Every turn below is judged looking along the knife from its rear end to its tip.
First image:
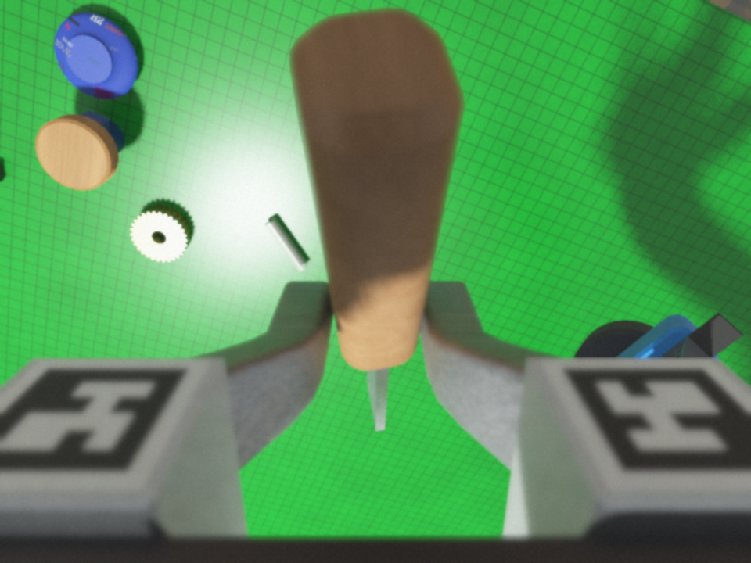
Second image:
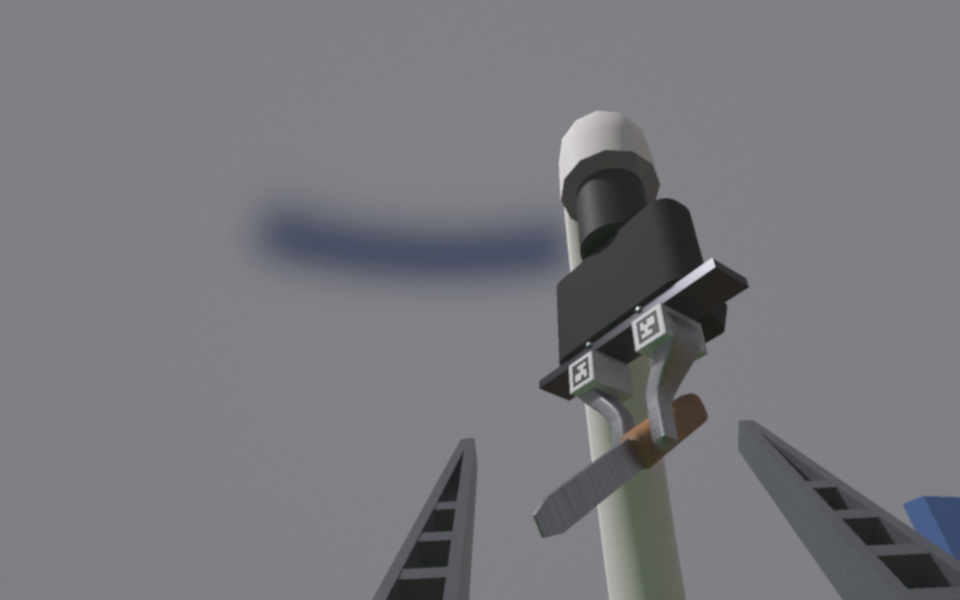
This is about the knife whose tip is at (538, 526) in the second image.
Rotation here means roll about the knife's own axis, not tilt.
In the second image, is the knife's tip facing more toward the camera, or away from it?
toward

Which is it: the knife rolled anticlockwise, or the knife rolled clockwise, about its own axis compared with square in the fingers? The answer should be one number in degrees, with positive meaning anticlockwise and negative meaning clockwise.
10.7

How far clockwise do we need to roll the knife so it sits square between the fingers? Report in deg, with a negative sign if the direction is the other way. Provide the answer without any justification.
10.7
